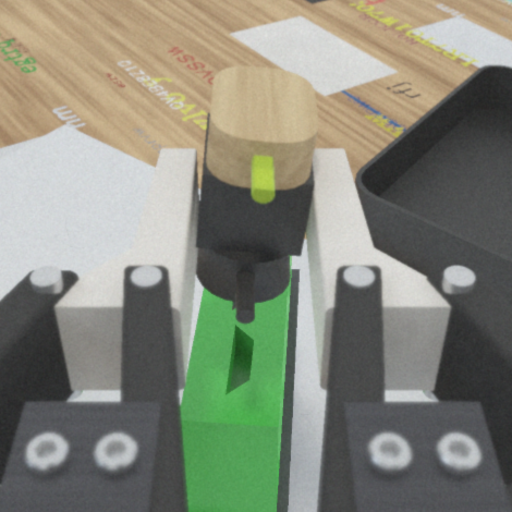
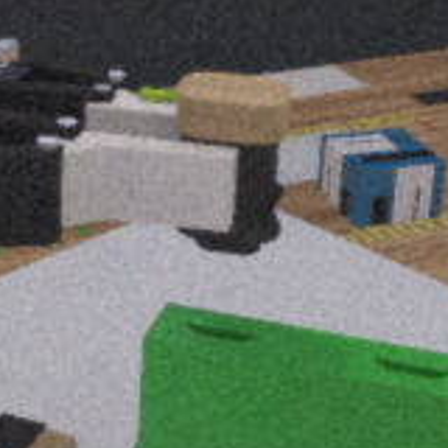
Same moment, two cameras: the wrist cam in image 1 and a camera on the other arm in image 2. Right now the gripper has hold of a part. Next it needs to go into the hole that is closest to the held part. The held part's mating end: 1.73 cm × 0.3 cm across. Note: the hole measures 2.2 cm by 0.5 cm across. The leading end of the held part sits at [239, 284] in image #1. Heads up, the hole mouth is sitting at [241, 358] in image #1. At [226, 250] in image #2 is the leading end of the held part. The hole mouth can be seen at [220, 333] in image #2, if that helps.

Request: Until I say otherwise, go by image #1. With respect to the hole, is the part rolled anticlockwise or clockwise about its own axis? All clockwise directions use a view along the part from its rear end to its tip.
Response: anticlockwise
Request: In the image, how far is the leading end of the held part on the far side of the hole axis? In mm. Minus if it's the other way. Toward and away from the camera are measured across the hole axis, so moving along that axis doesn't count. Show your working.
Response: Image #1: tip at [239, 284], hole at [241, 358]
Image #2: tip at [226, 250], hole at [220, 333]
Let g be the gap along the axis, d the offset away from image #1's camera, and s the offset to the right in image #1
s ≈ -0.1 mm
In image #1 it looks 15.8 mm out along the axis: 0.67 g + 0.74 d = 15.8
In image #2 it looks 21.0 mm out along the axis: 0.88 g - 0.05 d - 0.47 s = 21.0
Solving: g = 23.8 mm, d = -0.2 mm
Final answer: -0.2
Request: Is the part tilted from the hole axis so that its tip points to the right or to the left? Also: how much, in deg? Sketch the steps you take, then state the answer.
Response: Tip at [239, 284]
30 mm back along its center line: [255, 169]
If it were straight, that would be at [238, 168]
The difference has a component of 17.0 px to the right
At about 5.17 px/mm, that's 17.0 / 5.17 = 3.3 mm
Its rear end leans asin(3.3 / 30) = 6° that way, so its tip points to the left
Final answer: left, 6°
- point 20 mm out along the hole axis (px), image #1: [240, 296]
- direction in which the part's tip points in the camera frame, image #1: [-0.11, 0.80, 0.59]
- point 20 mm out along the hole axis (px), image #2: [225, 264]
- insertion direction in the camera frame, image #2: [-0.05, 0.96, 0.28]
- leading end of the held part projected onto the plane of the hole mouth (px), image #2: [220, 333]
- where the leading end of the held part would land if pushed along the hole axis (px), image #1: [240, 359]
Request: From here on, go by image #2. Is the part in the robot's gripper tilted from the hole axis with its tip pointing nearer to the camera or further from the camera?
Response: further
